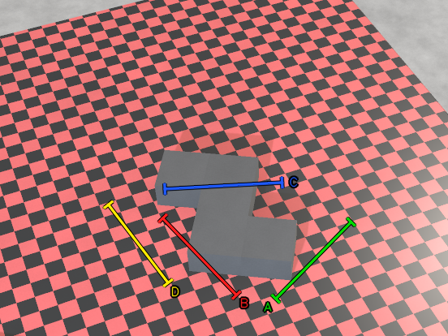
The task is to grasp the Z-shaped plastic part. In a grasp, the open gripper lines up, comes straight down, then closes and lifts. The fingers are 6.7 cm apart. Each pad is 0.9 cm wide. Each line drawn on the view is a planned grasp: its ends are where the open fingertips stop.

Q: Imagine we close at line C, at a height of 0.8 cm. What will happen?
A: A finger hits the Z-shaped plastic part on the way in.
